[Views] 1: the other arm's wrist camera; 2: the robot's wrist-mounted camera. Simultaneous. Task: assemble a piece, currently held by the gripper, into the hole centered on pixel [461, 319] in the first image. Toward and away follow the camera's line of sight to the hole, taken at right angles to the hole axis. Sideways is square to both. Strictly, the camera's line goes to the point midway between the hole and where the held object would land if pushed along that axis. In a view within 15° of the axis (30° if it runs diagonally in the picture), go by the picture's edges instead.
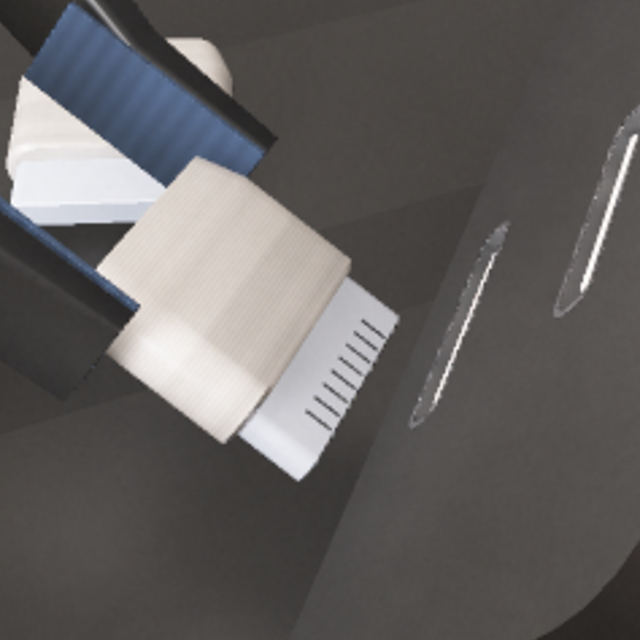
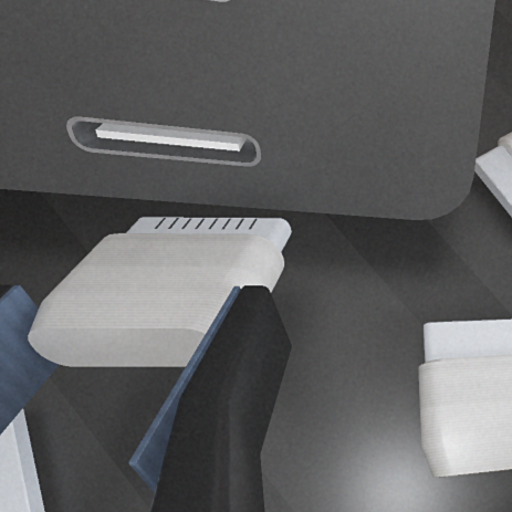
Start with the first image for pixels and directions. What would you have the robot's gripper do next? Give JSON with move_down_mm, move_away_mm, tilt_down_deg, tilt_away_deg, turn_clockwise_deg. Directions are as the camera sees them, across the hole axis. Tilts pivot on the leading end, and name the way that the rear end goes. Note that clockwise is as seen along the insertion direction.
{"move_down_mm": -13.7, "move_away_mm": -7.6, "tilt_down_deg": 4, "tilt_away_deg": -6, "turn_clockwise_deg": 9}
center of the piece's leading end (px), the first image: [353, 395]
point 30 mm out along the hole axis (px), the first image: [239, 166]
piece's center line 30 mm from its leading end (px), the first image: [144, 232]
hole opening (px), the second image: [168, 142]
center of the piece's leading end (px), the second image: [216, 226]
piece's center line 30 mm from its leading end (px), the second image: [131, 342]
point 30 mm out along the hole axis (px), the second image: [85, 239]
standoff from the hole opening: 3.7 mm
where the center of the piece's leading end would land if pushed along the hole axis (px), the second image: [221, 216]
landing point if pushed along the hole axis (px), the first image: [379, 413]
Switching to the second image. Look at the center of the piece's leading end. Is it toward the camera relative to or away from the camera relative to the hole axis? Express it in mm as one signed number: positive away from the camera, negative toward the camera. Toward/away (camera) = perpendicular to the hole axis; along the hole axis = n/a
+8.2
